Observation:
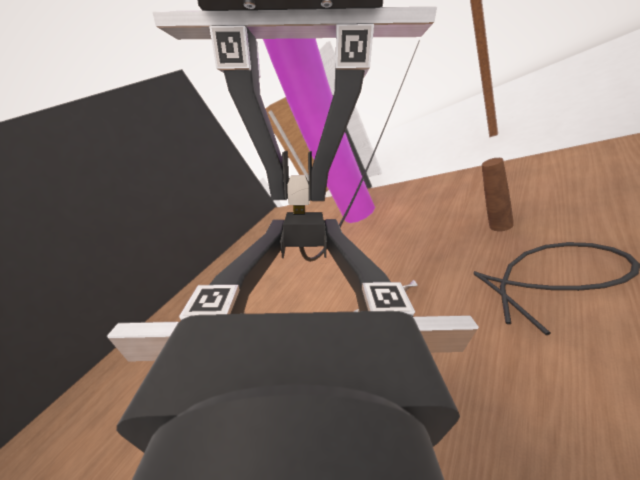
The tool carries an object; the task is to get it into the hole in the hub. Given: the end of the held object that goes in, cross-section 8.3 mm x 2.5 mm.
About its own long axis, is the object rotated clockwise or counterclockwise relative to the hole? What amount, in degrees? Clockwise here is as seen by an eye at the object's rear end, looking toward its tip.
Unclear from this view: probably between 26° clockwise and 12° counterclockwise. A closer look or another angle would help.
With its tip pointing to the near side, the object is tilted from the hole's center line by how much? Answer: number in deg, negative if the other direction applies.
0
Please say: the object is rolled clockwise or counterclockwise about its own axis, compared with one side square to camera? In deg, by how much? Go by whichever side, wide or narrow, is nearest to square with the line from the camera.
Hard to tell from this view: probably between 33° clockwise and 6° counterclockwise. I'd look again from closer, or from another side.
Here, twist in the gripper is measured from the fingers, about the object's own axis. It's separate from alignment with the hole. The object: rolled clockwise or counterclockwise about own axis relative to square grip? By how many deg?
Unclear from this view: probably between 9° clockwise and 30° counterclockwise. I'd look again from closer, or from another side.
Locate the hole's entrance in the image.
(299, 214)
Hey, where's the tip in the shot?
(299, 213)
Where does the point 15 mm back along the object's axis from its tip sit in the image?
(298, 191)
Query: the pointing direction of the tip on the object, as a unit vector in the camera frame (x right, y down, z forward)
[-0.01, 0.90, 0.43]
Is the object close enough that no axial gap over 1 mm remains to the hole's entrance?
yes
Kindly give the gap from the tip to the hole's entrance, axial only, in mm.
0.4
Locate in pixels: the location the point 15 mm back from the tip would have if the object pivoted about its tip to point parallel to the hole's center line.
(298, 191)
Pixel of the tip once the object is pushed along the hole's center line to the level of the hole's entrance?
(299, 214)
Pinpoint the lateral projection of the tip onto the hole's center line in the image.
(299, 213)
